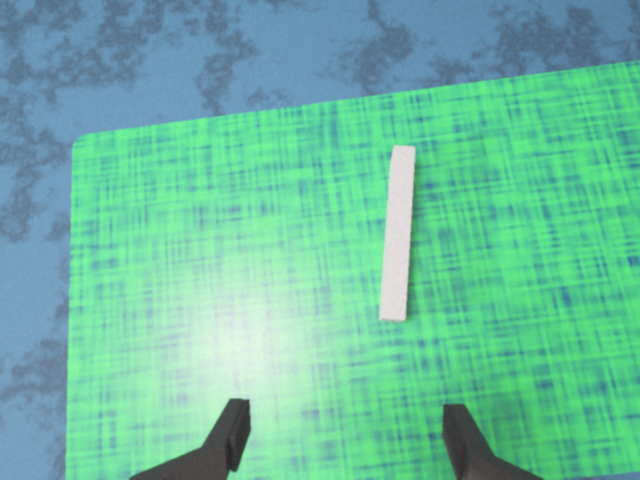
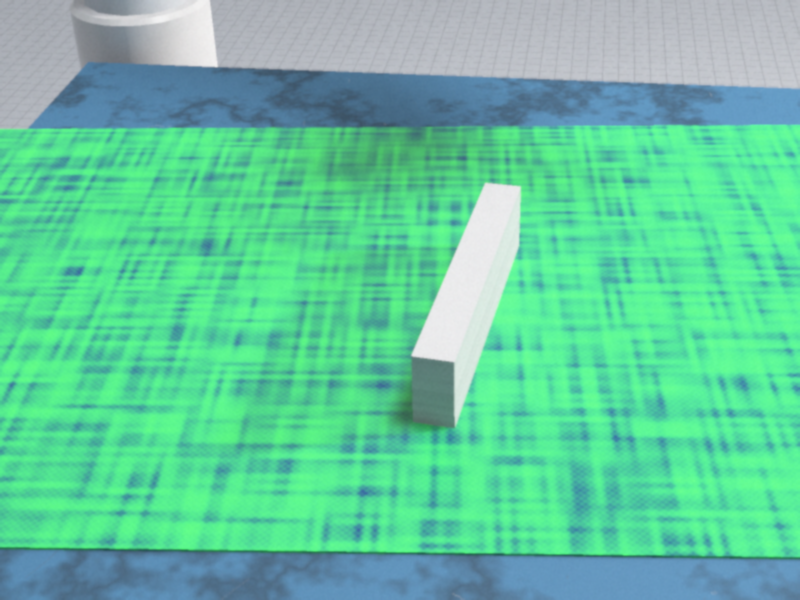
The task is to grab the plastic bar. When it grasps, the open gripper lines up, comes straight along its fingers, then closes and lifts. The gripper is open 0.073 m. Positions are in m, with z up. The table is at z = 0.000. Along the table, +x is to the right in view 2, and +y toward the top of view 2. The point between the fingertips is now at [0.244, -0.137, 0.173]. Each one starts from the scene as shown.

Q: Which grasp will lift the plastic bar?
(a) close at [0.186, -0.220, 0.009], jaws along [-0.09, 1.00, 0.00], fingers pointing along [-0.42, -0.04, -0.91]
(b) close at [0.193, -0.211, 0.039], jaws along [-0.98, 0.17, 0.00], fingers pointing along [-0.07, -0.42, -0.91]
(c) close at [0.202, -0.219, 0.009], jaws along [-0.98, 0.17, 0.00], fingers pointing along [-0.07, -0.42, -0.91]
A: (c)
